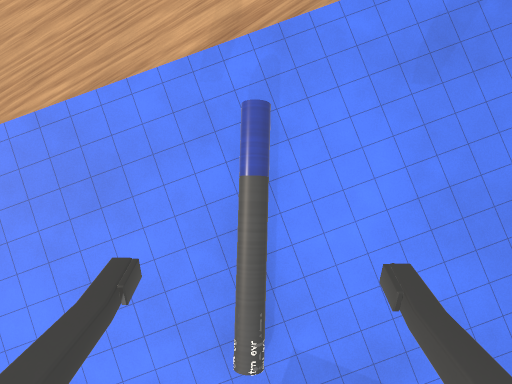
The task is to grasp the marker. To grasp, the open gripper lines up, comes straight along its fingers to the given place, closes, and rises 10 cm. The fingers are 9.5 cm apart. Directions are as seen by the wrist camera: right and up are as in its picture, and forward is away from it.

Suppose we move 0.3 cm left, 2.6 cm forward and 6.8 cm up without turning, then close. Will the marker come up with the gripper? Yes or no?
No

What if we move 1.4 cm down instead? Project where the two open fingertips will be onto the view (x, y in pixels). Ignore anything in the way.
(140, 303) and (380, 308)

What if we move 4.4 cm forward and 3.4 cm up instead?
(169, 184) and (349, 188)

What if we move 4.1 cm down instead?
(140, 369) and (380, 376)

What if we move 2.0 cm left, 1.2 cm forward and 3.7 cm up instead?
(103, 176) and (322, 180)
